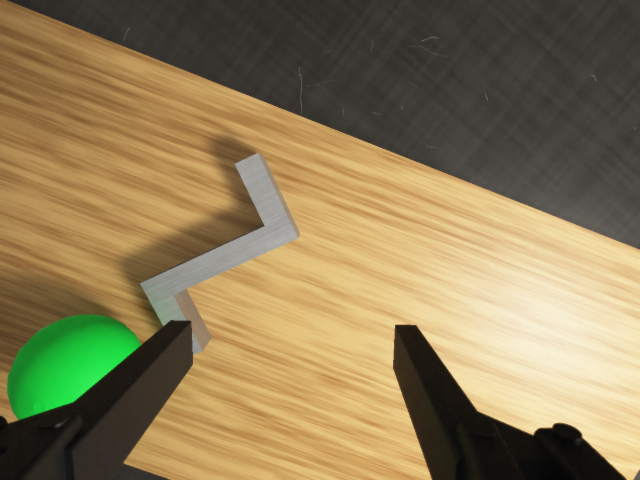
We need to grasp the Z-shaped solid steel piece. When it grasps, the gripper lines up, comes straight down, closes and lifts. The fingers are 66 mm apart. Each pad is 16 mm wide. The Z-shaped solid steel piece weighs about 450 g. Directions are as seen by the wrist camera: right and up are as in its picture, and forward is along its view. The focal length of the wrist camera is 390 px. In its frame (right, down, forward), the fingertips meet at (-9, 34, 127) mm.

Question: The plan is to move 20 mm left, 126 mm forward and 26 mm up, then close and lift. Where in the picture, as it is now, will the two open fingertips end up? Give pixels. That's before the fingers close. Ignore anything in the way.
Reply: (224, 251) and (325, 253)

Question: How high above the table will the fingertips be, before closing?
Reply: 6 mm

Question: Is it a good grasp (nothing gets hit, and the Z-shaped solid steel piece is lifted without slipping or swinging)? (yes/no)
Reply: no

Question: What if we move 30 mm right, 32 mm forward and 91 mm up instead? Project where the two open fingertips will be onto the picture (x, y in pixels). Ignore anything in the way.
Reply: (290, 99) and (451, 101)

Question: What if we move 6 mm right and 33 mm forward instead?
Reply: (232, 321) and (392, 325)

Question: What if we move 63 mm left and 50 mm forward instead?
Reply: (89, 314) and (233, 317)

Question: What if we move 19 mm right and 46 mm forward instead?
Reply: (268, 315) and (417, 318)

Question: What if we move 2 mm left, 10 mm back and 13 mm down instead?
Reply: (177, 394) and (394, 398)

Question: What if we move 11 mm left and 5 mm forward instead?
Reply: (165, 339) and (359, 343)
